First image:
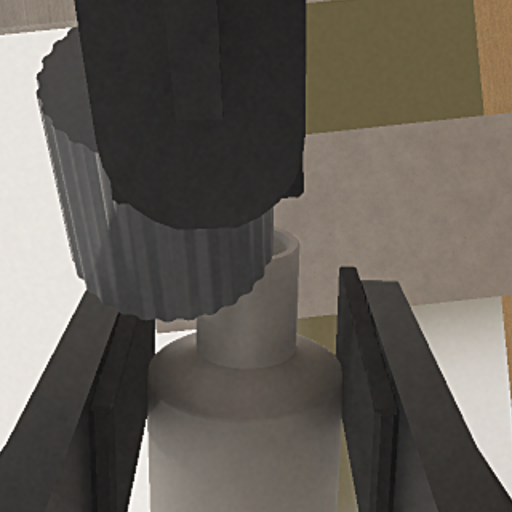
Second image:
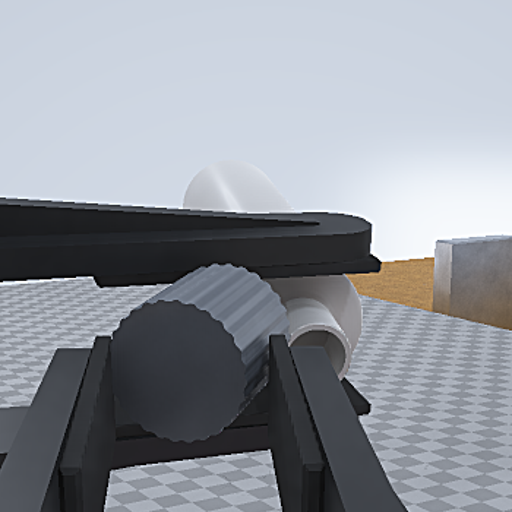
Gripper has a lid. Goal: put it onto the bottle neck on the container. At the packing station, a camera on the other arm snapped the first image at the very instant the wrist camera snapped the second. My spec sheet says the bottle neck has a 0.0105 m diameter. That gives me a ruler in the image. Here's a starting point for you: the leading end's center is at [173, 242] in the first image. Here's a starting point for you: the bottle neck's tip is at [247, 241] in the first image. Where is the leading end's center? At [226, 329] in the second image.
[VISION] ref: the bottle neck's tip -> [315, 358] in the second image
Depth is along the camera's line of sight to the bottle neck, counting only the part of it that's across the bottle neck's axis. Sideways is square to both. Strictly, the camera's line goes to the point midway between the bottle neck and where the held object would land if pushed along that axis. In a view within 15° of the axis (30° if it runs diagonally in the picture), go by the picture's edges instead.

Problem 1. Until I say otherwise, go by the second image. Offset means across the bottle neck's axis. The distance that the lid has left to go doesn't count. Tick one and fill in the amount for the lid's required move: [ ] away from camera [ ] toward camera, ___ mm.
Away from camera, 11.7 mm
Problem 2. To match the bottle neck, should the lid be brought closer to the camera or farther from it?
Farther
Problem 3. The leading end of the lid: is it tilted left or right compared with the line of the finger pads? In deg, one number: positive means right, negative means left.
21.0
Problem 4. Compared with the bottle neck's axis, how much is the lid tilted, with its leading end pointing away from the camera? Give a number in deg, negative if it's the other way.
13.8
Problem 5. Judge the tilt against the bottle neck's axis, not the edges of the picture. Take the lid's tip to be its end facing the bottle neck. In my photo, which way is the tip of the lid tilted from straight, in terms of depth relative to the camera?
Away from the camera
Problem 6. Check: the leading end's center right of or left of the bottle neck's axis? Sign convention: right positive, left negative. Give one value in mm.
-9.2
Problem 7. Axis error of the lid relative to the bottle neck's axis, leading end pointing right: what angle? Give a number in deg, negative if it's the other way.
22.5
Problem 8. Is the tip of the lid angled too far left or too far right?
Too far right
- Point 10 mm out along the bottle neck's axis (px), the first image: [249, 144]
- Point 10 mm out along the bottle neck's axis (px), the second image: [331, 385]
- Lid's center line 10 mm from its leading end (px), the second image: [200, 351]
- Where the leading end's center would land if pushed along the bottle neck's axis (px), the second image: [221, 316]
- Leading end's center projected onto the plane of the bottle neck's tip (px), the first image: [174, 296]
